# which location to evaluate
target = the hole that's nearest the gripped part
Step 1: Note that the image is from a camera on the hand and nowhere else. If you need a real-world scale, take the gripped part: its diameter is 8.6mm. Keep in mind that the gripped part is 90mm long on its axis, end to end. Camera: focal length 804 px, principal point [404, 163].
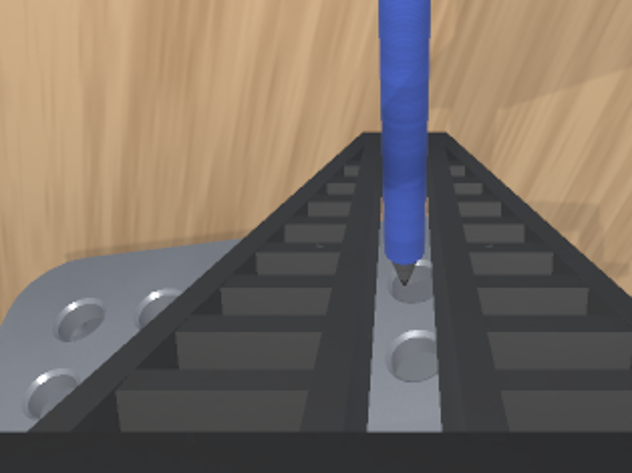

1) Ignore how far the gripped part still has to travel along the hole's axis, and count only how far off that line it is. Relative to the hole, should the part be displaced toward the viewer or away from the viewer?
Away from the viewer
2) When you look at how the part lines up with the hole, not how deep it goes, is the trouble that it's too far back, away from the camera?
No
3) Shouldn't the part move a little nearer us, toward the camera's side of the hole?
No
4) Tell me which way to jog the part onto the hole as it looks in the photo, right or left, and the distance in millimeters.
Right, 2.5 millimeters
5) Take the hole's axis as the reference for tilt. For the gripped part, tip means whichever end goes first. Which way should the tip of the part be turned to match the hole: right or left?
Right
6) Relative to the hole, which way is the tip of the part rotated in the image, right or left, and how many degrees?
Left, 9.6 degrees
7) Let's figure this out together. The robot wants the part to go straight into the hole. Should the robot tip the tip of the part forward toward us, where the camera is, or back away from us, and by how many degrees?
Forward toward us, 2.2 degrees.
